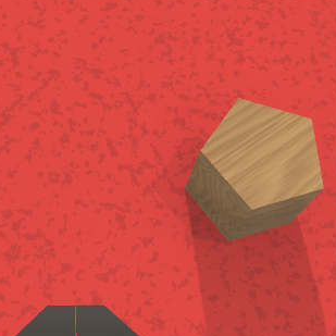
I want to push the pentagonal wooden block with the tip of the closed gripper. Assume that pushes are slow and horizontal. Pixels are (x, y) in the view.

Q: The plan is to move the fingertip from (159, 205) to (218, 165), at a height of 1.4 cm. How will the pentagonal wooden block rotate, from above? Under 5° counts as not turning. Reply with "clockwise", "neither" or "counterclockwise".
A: clockwise

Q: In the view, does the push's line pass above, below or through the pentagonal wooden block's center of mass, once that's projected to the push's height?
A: Above it

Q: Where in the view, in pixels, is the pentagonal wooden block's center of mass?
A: (252, 172)

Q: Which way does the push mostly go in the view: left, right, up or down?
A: right
